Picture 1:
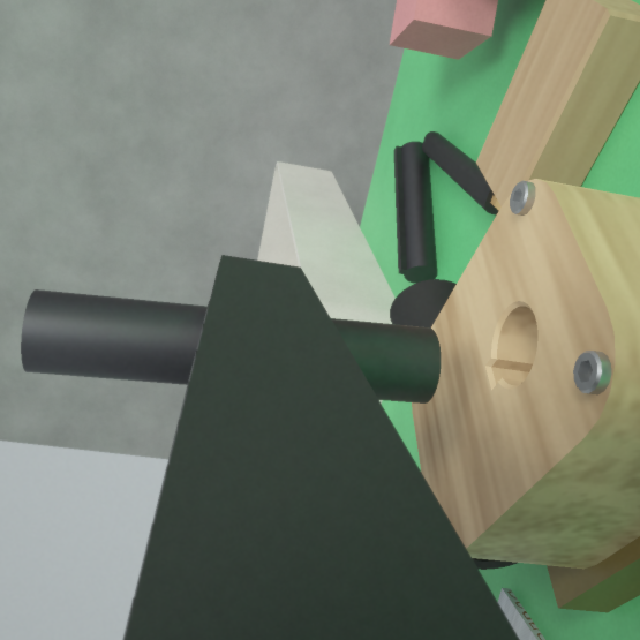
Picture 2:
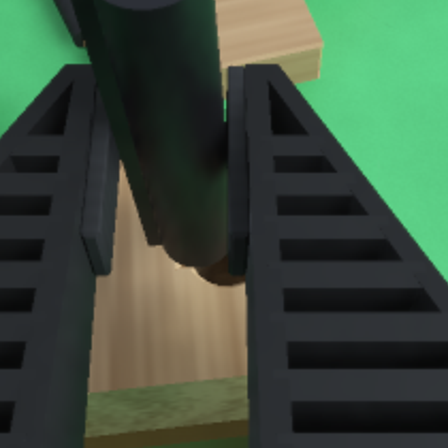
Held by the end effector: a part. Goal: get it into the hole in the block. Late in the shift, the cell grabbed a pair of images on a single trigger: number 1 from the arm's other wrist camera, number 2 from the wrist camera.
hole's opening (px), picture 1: (513, 344)
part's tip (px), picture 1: (425, 365)
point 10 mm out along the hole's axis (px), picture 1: (451, 335)
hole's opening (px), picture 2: (225, 250)
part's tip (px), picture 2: (197, 232)
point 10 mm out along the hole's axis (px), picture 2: (224, 222)
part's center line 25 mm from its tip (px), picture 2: (182, 148)
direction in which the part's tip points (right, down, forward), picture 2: [0.06, 0.59, 0.81]
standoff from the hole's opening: 13 mm
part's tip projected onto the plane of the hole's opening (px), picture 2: (201, 268)
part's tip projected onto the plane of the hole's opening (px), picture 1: (504, 376)
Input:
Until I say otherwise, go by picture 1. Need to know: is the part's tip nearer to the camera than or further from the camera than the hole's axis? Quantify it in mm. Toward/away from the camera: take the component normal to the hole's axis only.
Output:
1 mm further
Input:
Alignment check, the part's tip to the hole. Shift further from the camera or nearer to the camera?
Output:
nearer
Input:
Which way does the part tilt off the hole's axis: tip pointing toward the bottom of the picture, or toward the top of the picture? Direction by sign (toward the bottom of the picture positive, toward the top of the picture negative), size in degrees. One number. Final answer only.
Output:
-2.8
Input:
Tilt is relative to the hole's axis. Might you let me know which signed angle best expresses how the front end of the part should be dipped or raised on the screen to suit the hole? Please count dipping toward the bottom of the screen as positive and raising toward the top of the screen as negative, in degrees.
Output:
+2.8°
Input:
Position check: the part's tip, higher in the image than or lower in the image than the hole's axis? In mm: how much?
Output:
5 mm lower
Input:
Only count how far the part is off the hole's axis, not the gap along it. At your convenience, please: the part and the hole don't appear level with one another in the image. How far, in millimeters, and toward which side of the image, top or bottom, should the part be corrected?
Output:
Toward the top, 5 mm
